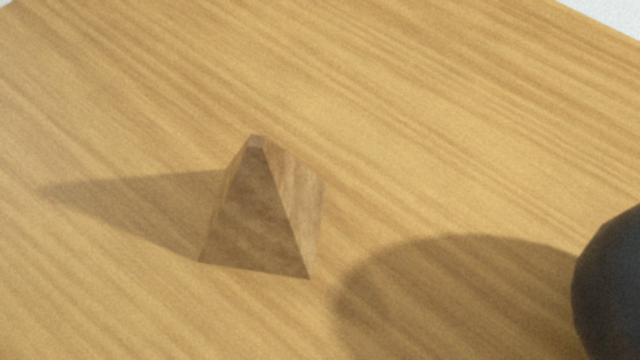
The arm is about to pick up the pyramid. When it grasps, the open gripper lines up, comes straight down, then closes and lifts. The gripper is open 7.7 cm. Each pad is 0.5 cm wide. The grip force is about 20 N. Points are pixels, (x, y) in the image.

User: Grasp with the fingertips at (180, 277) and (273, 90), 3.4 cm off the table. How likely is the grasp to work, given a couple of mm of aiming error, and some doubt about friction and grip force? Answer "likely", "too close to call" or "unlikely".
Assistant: too close to call
